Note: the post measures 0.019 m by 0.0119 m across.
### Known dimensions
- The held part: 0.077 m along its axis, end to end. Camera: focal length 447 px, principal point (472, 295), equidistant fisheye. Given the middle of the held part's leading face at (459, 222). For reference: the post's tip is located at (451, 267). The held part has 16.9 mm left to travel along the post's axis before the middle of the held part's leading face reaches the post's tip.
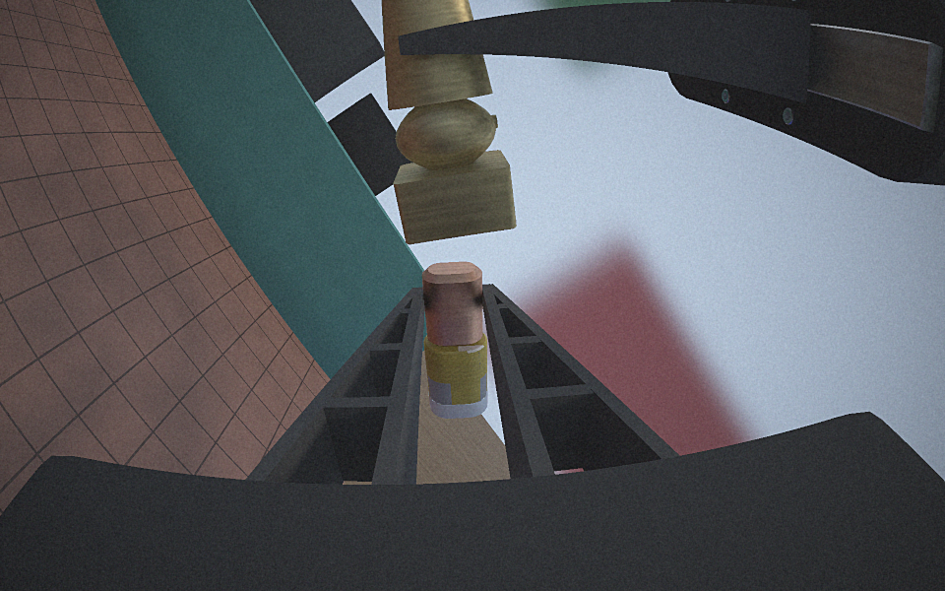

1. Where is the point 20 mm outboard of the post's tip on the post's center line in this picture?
(449, 207)
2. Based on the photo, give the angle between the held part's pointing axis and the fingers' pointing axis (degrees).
93
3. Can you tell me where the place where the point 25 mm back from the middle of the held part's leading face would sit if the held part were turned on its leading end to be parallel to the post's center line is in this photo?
(457, 136)
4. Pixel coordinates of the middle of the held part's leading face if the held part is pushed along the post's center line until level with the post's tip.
(461, 273)
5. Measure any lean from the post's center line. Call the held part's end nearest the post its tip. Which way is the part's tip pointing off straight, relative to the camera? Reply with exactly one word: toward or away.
toward
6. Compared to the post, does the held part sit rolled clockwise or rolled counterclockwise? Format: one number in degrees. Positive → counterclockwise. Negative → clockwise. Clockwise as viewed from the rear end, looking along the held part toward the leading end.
0
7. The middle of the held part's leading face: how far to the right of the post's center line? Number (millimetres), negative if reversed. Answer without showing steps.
3.0
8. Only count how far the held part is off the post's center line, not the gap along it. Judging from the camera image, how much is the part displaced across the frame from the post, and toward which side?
3.0 mm toward the right
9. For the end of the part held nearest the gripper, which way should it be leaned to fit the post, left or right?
right
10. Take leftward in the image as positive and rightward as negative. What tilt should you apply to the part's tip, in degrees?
7°
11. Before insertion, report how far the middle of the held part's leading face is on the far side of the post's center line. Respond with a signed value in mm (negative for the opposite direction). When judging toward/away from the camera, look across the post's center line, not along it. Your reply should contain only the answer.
-4.1
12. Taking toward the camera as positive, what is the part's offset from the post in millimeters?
4.1 mm
